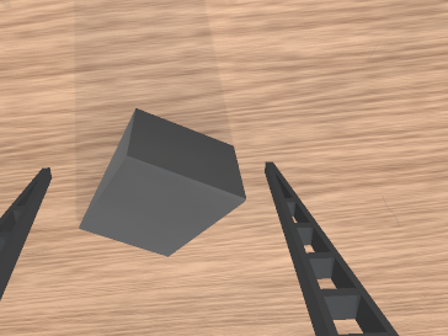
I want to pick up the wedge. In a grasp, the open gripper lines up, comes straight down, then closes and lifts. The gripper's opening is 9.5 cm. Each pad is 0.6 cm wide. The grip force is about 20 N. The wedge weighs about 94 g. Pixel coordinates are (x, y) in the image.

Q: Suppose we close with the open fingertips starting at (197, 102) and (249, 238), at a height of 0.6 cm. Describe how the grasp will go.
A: It slips out as the fingers close.
